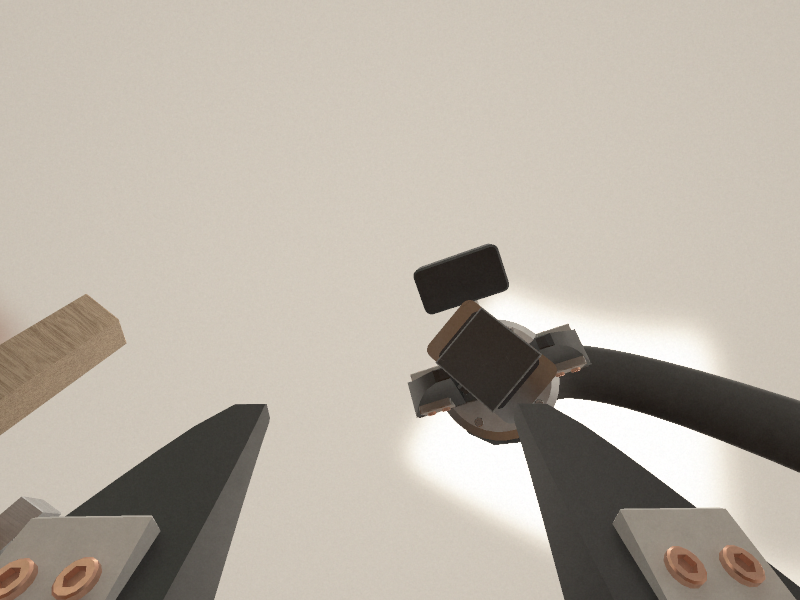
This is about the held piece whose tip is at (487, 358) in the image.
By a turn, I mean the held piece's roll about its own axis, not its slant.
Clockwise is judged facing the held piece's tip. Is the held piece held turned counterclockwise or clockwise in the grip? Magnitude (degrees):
Counterclockwise, 31.6°
